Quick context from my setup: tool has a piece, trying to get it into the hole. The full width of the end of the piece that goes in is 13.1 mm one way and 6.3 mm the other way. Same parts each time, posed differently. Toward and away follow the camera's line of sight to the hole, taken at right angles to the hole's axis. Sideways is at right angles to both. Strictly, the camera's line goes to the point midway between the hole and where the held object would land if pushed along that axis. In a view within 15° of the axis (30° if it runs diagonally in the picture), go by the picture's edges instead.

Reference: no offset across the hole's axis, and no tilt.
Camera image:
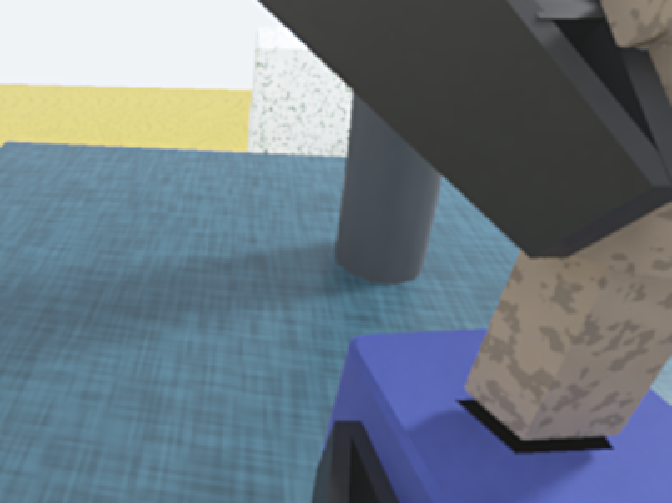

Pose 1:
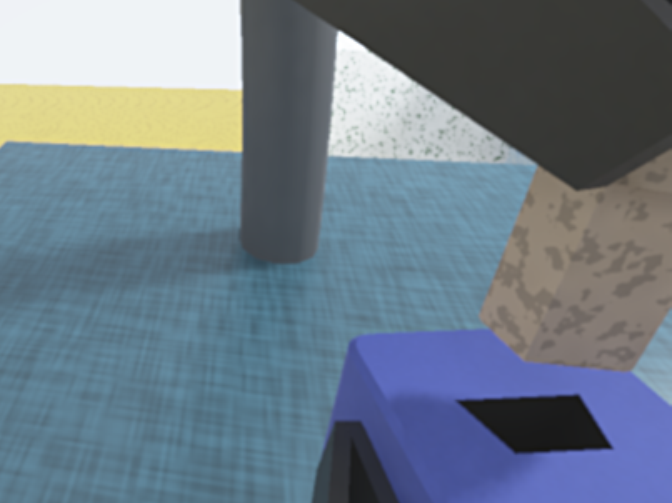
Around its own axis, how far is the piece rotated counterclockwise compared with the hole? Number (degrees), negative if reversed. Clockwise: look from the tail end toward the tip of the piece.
-13
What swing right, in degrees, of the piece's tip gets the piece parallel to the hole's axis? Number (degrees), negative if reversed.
0
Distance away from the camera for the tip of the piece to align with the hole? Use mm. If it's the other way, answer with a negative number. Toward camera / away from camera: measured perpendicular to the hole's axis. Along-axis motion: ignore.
-4.8
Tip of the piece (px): (558, 345)

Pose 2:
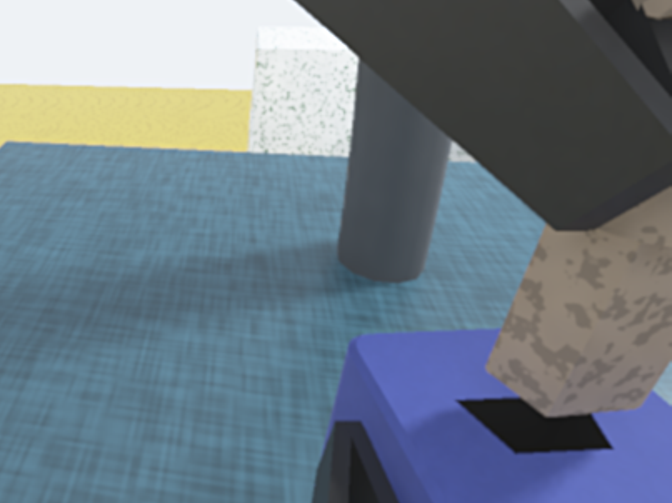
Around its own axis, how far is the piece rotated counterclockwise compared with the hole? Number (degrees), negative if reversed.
2
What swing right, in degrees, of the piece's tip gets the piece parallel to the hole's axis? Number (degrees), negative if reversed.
0
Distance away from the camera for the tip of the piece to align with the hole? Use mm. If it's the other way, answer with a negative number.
-2.8
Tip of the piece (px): (566, 389)

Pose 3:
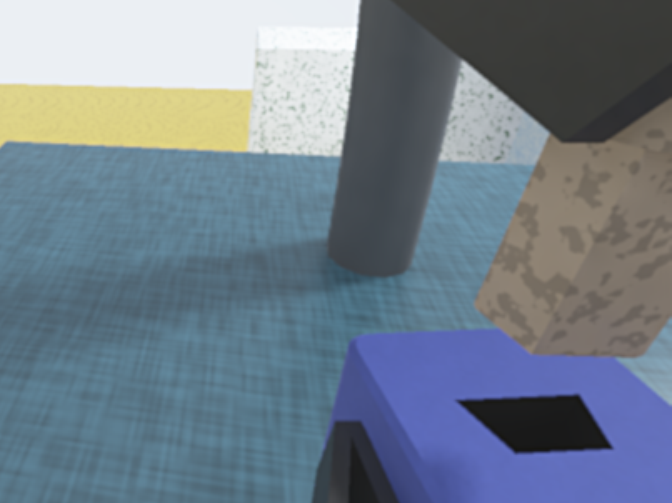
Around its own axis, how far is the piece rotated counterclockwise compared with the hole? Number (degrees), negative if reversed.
-5
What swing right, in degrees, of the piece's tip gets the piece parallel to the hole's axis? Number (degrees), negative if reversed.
2
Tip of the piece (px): (561, 332)

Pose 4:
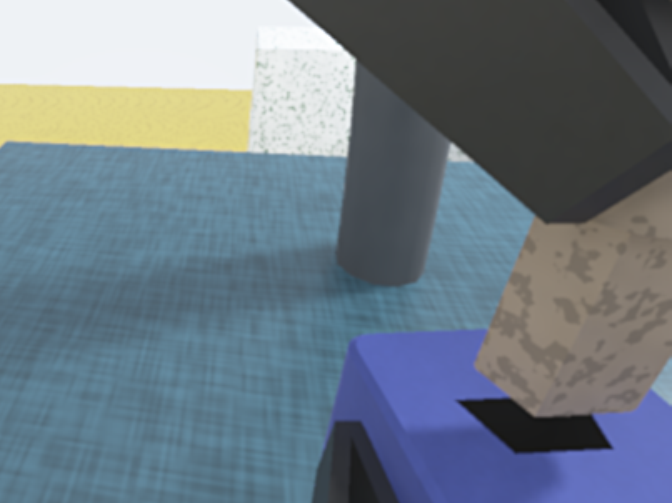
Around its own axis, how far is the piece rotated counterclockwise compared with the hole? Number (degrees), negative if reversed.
0
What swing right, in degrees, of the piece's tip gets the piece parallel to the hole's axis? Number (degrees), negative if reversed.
0
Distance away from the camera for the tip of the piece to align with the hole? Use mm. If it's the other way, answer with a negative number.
0.0
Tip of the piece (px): (558, 389)

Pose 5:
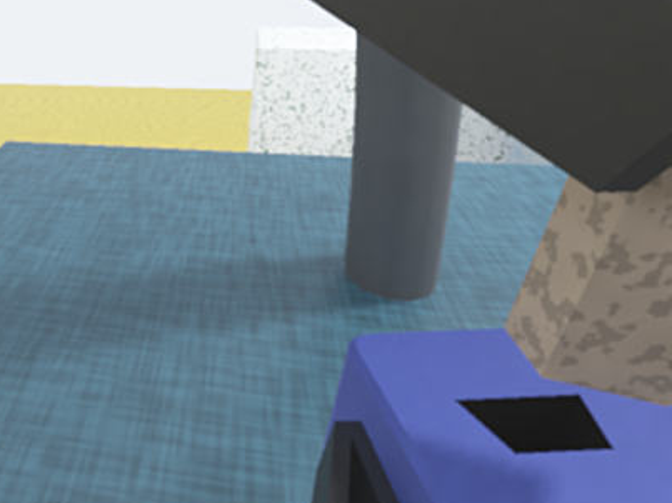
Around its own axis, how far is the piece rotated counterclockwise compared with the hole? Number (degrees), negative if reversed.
-25
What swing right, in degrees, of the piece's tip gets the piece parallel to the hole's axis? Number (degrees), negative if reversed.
0
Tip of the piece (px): (591, 368)

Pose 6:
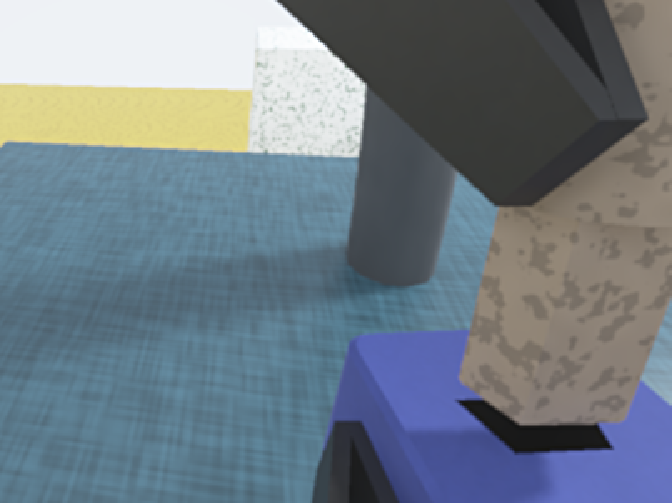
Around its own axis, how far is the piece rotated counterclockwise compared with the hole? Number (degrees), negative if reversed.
-2
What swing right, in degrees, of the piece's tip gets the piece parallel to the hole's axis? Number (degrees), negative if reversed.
-7
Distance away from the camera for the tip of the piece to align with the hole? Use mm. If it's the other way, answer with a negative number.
2.0
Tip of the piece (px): (545, 401)

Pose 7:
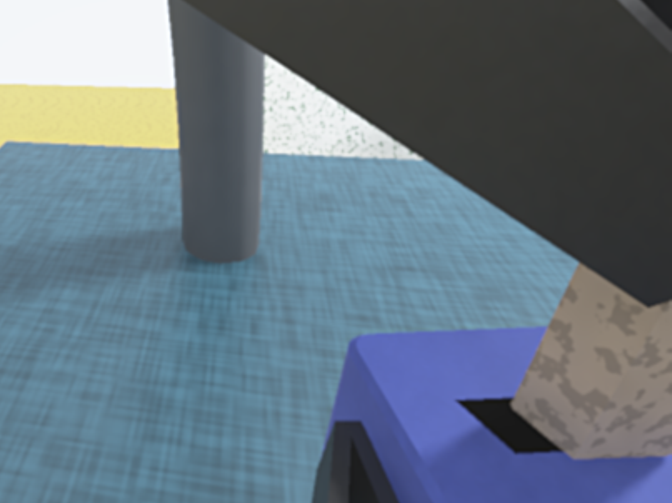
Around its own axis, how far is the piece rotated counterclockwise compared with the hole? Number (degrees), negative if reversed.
-1
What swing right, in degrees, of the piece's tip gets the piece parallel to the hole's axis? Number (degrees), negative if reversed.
0
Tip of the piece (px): (594, 430)
